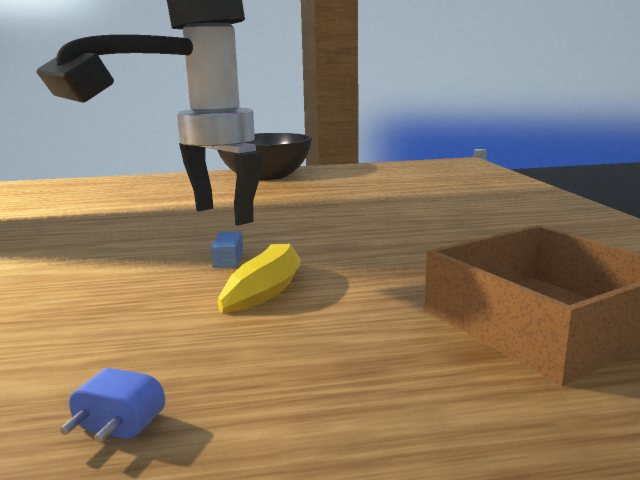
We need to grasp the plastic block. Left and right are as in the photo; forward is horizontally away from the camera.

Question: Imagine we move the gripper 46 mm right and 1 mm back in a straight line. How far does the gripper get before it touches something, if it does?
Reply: All the way
